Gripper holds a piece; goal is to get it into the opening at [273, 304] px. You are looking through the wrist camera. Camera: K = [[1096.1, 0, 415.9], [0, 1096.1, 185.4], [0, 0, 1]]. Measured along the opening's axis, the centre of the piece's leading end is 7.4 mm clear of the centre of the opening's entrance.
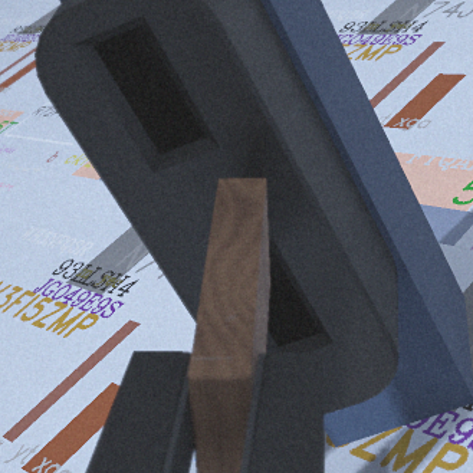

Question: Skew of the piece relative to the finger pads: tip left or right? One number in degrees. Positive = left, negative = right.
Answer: +3
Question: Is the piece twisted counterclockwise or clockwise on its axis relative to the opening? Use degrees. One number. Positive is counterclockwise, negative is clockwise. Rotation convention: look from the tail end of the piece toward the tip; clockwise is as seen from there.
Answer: -24
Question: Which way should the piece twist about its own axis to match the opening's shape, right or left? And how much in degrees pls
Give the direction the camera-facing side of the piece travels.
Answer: 24° left
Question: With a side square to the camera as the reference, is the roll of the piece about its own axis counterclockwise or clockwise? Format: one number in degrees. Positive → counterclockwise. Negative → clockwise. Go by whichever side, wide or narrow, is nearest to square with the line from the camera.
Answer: +7
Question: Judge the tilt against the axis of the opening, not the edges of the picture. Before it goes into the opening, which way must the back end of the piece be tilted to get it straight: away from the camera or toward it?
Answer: The back end must be tilted 2° away from the camera.
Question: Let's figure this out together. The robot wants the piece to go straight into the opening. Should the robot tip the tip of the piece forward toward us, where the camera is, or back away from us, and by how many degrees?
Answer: Forward toward us, 2 degrees.
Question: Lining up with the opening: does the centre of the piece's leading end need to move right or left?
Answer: Right
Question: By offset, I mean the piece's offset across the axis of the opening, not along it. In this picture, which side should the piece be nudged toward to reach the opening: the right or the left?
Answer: It should be nudged toward the right.
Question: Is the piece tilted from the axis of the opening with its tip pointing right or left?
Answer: Left
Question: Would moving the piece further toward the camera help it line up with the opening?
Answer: No
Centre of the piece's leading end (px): (245, 231)
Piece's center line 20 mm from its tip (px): (237, 304)
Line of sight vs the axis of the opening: 38°
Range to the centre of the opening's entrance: 19.7 cm
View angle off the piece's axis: 32°
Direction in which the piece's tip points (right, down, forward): [-0.08, -0.50, 0.86]
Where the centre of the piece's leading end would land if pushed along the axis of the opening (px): (250, 207)
